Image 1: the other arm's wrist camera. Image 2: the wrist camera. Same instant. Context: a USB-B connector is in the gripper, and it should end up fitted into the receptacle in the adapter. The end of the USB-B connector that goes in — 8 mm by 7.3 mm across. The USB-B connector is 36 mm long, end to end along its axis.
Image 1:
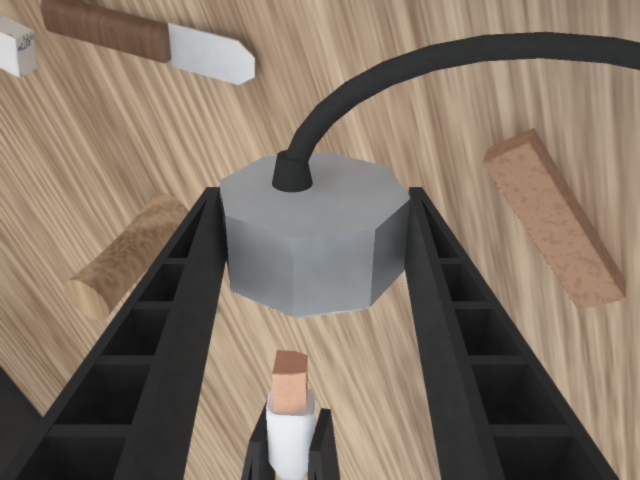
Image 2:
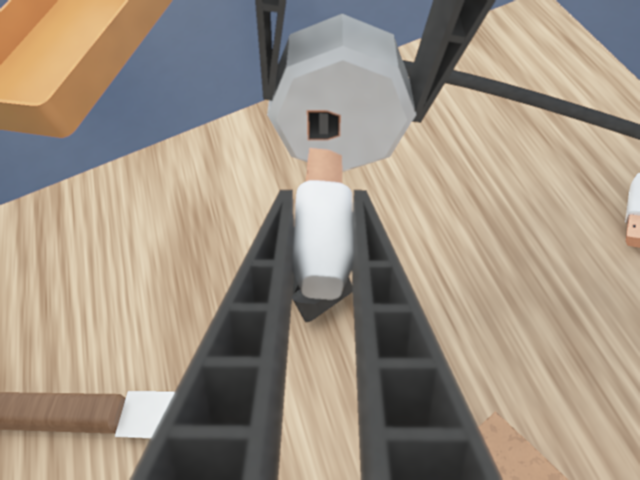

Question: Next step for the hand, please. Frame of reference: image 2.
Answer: Twist the USB-B connector 6 degrees counterclockwise, as seen from its tail end. Shift the USB-B connector 5.7 mm away from the camera. Then slide it straight in.
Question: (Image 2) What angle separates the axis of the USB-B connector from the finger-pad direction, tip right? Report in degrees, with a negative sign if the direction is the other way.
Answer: 0
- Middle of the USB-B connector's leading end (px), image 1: (290, 361)
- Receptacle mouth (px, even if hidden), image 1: (293, 263)
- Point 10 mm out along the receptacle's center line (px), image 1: (294, 301)
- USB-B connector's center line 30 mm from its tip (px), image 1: (292, 452)
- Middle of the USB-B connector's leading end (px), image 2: (324, 163)
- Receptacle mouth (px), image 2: (323, 125)
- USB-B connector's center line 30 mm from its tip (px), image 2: (322, 262)
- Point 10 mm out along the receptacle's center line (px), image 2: (323, 149)
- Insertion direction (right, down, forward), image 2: [0.01, -0.71, 0.70]
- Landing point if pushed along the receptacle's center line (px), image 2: (324, 106)
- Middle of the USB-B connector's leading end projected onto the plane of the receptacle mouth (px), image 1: (288, 278)
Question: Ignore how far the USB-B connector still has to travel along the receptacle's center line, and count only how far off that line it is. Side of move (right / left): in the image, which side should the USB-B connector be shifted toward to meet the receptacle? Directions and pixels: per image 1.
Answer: Right
